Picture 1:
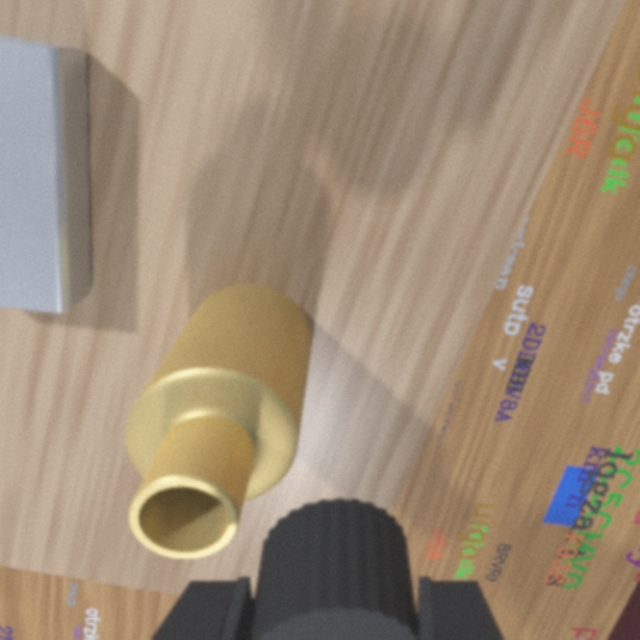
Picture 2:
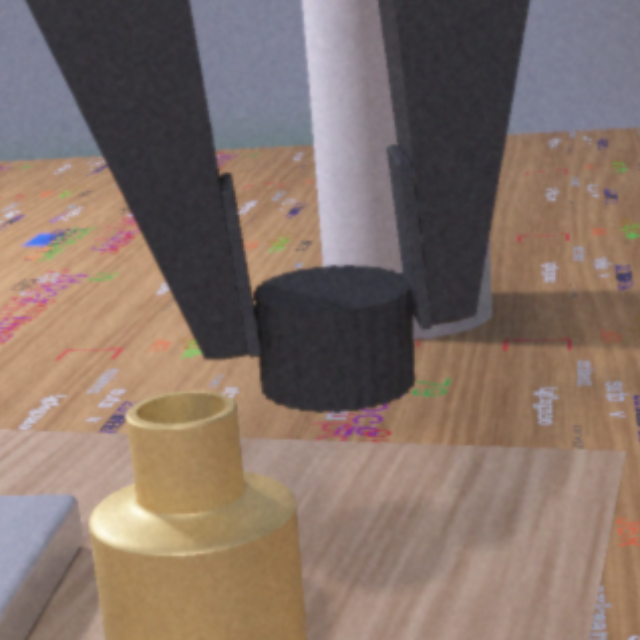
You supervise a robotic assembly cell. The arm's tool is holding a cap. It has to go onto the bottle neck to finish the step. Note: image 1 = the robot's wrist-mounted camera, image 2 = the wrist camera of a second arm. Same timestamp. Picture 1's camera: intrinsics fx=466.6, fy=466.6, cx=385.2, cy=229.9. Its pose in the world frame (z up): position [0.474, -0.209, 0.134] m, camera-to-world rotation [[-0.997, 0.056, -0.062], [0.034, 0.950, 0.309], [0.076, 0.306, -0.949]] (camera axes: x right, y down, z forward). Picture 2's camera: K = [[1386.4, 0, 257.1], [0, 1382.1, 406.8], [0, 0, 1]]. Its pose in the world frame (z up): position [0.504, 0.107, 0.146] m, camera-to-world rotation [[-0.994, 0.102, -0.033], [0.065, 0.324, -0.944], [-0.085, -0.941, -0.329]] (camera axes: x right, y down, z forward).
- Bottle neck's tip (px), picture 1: (183, 520)
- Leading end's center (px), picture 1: (335, 550)
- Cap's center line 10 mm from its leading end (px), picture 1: (334, 609)
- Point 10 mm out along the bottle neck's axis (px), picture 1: (164, 573)
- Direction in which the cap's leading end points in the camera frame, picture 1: [-0.09, -0.35, 0.93]
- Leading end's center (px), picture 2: (337, 383)
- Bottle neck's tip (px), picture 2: (181, 408)
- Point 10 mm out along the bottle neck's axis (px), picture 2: (175, 355)
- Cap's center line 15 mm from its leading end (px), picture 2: (333, 303)
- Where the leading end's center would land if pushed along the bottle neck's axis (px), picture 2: (339, 404)
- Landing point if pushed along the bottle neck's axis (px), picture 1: (335, 532)

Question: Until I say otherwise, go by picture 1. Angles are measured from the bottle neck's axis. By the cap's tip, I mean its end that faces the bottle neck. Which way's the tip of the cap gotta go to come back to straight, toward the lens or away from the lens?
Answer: Away

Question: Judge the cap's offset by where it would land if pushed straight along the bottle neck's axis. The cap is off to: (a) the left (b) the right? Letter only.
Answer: b

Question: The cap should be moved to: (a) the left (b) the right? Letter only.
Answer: a

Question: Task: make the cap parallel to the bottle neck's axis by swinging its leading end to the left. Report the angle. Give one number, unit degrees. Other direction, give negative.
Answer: -1

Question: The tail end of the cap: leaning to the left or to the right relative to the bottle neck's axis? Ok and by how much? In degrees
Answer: Right, 1°

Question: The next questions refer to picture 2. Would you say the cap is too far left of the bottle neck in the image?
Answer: No

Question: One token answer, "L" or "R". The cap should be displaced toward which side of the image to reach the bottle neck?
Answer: L
